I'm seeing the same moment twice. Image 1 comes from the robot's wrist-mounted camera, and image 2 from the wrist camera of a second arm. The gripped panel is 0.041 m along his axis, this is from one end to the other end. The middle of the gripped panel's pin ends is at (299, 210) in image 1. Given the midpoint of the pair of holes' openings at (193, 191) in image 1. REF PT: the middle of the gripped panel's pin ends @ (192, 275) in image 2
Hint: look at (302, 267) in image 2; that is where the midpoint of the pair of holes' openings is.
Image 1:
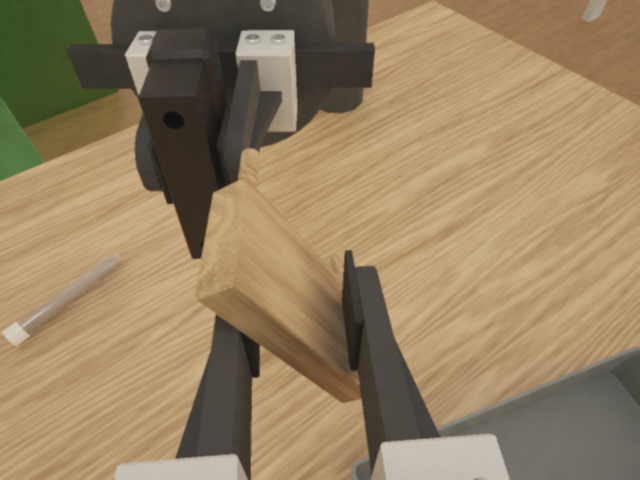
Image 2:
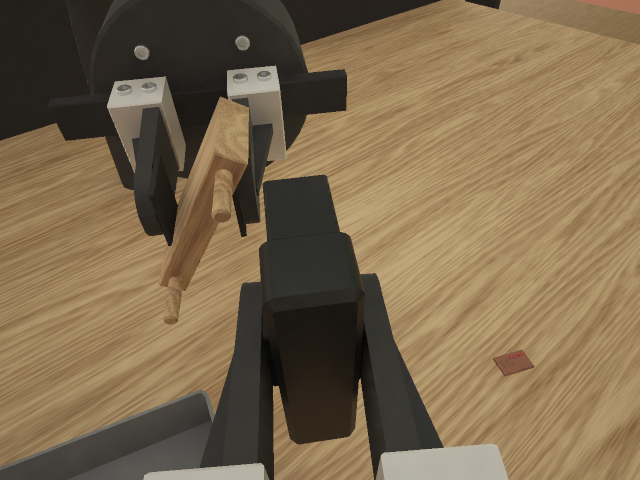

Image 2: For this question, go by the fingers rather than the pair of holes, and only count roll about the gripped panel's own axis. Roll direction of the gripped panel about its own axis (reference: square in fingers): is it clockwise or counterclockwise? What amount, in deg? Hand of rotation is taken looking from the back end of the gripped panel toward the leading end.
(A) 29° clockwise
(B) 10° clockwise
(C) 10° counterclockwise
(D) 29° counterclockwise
D
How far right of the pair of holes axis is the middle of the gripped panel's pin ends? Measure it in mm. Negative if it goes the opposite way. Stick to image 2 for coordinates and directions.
-26.2
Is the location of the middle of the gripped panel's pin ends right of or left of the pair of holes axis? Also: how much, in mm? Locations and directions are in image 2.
left, 26.2 mm
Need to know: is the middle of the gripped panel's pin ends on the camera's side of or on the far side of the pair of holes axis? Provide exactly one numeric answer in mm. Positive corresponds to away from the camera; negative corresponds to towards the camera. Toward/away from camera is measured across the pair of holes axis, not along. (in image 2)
7.1
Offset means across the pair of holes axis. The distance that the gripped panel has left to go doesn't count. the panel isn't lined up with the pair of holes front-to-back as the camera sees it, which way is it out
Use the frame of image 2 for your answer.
back, away from the camera
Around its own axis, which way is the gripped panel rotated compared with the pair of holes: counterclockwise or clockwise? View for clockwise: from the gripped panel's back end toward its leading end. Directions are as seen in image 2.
counterclockwise
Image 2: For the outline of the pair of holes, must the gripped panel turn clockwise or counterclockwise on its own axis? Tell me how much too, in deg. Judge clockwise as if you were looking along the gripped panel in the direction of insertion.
clockwise, 29°
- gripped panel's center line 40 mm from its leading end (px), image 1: (299, 352)
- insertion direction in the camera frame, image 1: [-0.06, -0.74, 0.67]
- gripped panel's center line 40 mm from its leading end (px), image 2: (204, 174)
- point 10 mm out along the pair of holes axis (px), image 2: (298, 236)
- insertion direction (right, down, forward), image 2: [0.13, 0.72, -0.68]
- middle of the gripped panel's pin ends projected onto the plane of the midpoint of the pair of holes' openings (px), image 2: (191, 291)
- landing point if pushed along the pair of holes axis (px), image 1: (298, 197)
